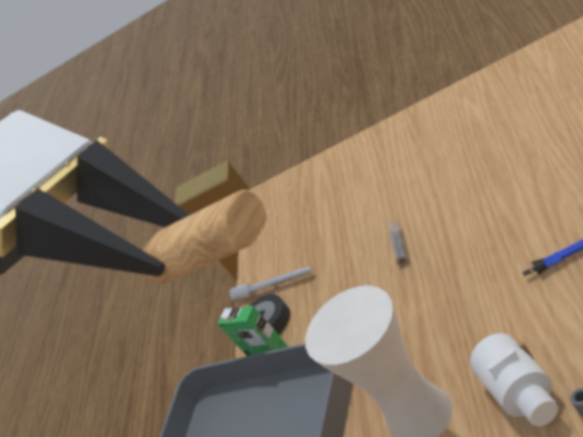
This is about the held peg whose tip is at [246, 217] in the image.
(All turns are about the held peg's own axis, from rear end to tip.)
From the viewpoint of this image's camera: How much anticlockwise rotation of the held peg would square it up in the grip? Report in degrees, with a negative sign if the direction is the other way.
-4
